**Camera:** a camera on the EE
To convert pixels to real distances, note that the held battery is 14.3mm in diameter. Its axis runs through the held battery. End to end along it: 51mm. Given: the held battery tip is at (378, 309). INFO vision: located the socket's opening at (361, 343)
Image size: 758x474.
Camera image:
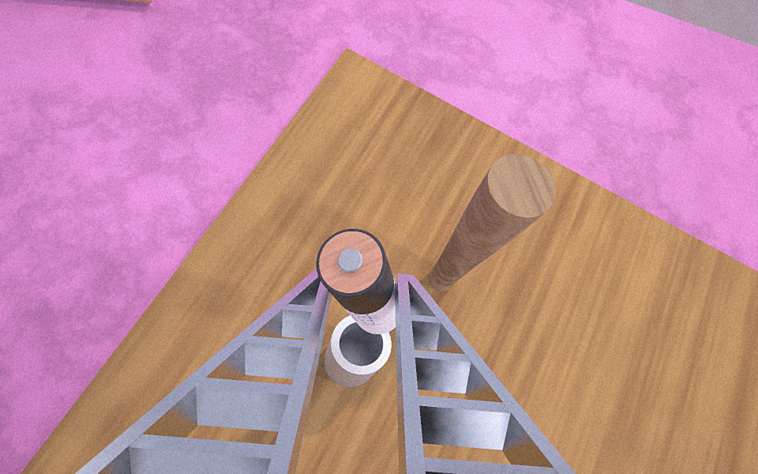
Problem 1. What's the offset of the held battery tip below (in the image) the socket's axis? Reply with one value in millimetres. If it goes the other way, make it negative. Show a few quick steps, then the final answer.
Tip at (378, 309), socket at (361, 343)
Gap along the axis ≈ 32.0 mm
Pushed straight in, it lands at (364, 333)
Its miss has a component of 10.5 px up in the image
Scale that way ≈ 2.92 px/mm
Offset = 10.5 / 2.92 = 3.6 mm
=> -3.6
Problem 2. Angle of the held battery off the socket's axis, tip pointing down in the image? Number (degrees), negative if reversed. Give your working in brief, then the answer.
Tip at (378, 309)
50 mm back along its center line: (350, 261)
If it were straight, that would be at (416, 247)
The difference has a component of 14.2 px down in the image
At about 4.65 px/mm, that's 14.2 / 4.65 = 3.1 mm
Its top leans asin(3.1 / 50) = 4° that way, so its tip points up in the image
=> -4
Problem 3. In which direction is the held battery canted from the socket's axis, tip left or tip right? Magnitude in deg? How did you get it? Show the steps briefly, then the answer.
Tip at (378, 309)
50 mm back along its center line: (350, 261)
If it were straight, that would be at (416, 247)
The difference has a component of 64.9 px left
At about 4.9 px/mm, that's 64.9 / 4.9 = 13.2 mm
Its top leans asin(13.2 / 50) = 15° that way, so its tip points right
=> right, 15°
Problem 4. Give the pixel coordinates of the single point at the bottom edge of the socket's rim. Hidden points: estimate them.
(361, 366)
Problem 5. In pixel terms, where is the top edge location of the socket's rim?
(361, 321)
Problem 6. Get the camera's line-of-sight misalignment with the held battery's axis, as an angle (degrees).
13°
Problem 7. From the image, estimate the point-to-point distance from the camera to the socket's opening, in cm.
18.5 cm
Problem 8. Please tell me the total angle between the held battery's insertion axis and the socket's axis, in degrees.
16°
